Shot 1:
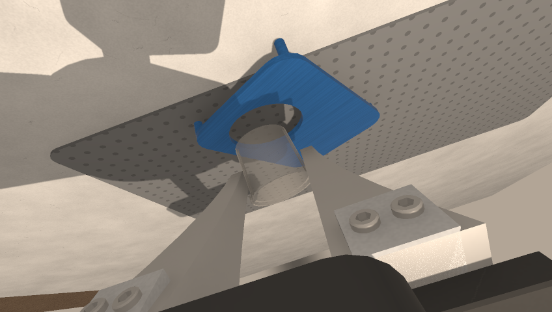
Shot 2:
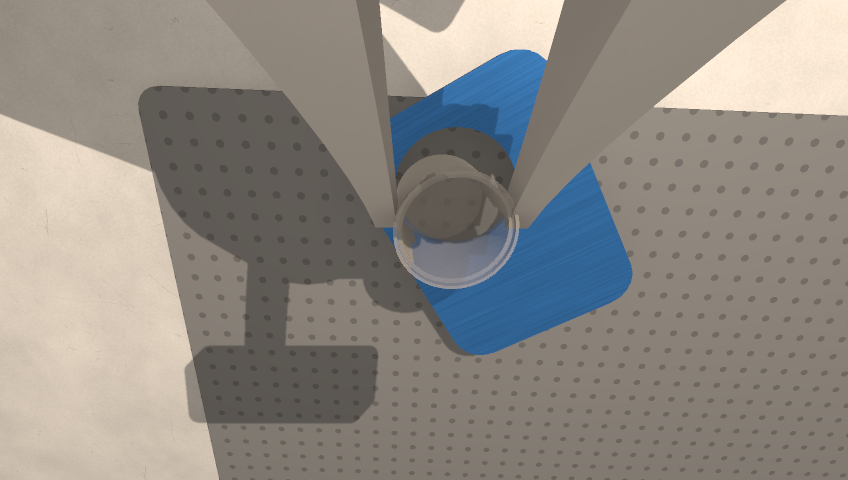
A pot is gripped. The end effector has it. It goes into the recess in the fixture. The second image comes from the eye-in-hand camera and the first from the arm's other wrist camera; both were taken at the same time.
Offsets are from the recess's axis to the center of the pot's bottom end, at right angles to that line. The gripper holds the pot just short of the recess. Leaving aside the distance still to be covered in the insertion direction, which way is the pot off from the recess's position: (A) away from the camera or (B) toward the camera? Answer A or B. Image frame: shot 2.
A
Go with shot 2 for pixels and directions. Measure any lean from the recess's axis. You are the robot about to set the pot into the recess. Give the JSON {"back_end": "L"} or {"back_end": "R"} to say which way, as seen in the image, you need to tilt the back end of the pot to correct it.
{"back_end": "L"}
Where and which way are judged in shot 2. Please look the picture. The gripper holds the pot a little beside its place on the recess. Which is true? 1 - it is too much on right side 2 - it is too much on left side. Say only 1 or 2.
2
